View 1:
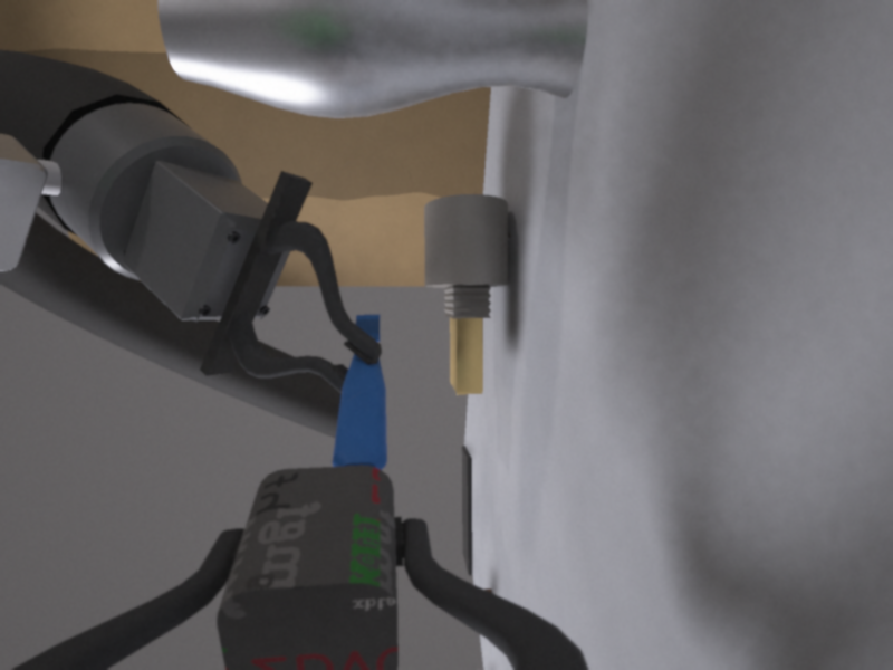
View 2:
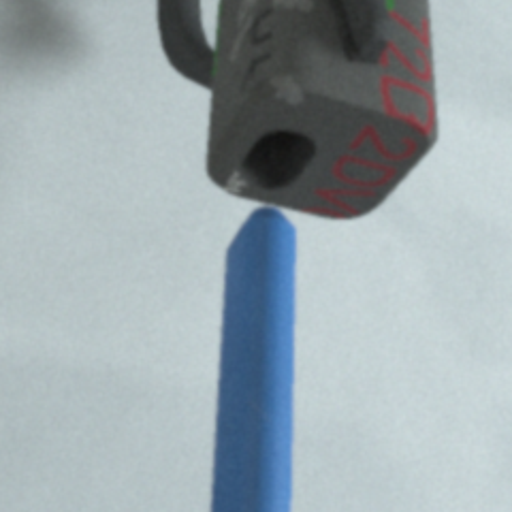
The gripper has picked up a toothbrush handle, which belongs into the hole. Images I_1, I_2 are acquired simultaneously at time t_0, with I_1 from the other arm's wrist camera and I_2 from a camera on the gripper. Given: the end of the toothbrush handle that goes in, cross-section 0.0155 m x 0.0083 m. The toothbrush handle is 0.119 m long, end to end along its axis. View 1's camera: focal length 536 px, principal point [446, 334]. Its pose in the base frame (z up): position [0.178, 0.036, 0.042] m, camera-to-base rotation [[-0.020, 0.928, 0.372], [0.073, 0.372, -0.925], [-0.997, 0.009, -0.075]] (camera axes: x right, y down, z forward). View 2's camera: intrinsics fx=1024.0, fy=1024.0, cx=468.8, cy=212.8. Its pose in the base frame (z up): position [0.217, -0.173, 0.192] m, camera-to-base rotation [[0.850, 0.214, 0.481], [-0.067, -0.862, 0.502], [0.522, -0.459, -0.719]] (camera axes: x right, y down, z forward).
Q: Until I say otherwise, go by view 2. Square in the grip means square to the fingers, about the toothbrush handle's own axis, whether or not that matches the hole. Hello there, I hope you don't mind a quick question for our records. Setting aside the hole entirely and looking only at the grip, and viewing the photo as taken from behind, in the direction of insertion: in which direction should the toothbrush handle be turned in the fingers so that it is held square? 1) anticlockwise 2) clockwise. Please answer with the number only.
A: 1
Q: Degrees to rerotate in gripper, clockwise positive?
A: -28°
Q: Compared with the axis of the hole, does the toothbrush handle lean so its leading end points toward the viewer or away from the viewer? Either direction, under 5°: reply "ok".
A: ok
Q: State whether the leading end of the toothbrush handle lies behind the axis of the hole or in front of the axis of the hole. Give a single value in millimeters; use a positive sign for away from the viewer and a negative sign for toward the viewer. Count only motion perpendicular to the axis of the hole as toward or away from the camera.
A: 4.4
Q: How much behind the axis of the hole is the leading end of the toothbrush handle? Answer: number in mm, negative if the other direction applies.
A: 4.4
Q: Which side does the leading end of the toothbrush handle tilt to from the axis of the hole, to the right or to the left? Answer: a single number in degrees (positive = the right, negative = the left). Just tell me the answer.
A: 0
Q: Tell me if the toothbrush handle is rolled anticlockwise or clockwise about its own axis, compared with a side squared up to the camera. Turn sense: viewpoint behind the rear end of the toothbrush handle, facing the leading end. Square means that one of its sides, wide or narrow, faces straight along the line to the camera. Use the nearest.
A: clockwise
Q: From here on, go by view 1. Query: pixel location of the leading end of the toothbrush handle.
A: [359, 470]
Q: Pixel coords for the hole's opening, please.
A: [339, 492]
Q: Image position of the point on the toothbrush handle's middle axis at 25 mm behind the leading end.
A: [362, 421]
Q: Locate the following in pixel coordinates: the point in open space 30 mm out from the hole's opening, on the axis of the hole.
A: [346, 429]
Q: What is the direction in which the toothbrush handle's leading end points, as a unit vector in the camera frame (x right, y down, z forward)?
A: [0.11, 0.38, -0.92]
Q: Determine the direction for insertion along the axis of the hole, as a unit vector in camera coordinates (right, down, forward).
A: [0.11, 0.38, -0.92]
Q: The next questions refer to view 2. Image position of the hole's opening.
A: [276, 161]
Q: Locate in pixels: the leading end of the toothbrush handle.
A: [261, 221]
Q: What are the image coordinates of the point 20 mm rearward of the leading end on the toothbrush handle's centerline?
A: [257, 333]
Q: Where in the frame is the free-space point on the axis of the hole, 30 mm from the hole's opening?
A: [271, 326]
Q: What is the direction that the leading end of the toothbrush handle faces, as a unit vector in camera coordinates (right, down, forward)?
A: [-0.08, -0.84, 0.54]
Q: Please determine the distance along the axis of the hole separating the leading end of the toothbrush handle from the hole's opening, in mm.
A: 8.8 mm
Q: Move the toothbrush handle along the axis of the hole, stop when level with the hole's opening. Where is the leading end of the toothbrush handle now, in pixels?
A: [263, 176]
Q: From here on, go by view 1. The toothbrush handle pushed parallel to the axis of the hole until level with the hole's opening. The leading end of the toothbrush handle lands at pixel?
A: [358, 490]
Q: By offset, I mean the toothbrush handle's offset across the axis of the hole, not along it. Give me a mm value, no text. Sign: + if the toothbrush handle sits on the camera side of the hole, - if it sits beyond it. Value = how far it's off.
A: 0.9
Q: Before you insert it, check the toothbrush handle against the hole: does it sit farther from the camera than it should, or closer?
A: Closer
